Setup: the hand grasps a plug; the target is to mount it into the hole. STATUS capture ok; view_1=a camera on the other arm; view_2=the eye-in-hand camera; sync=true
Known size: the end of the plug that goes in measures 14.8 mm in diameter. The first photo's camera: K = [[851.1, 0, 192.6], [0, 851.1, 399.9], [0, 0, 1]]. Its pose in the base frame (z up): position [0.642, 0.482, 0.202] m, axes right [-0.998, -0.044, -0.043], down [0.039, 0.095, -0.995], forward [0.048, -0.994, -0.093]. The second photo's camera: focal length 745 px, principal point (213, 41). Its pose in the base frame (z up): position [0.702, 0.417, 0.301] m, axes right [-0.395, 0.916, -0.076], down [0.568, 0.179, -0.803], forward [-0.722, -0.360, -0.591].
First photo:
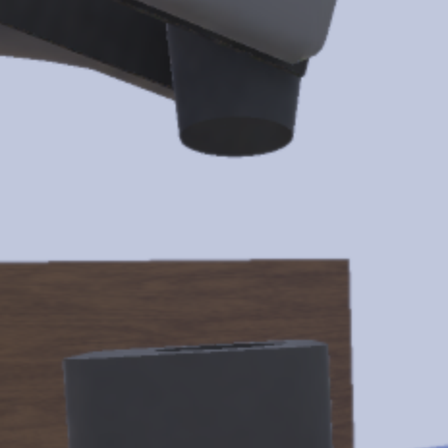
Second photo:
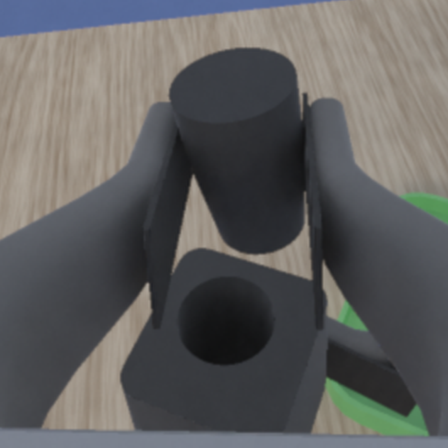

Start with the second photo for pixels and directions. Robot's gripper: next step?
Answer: Swing the plug's rear end 6° right and 7° towards the camera, pivoting on its tip. Shift the plug 6.4 mm left. Then slide it straight in.
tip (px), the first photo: (236, 138)
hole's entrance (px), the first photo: (220, 346)
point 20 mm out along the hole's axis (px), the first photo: (210, 166)
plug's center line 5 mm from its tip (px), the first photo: (236, 91)
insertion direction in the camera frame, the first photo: [0.06, 0.99, 0.09]
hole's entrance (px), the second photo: (225, 318)
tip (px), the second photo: (261, 221)
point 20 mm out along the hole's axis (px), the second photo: (215, 234)
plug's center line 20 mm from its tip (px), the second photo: (236, 102)
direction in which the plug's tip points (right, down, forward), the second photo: [0.19, 0.85, 0.50]
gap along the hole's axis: 21.8 mm
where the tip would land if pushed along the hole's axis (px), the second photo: (267, 314)
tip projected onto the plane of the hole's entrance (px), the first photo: (246, 347)
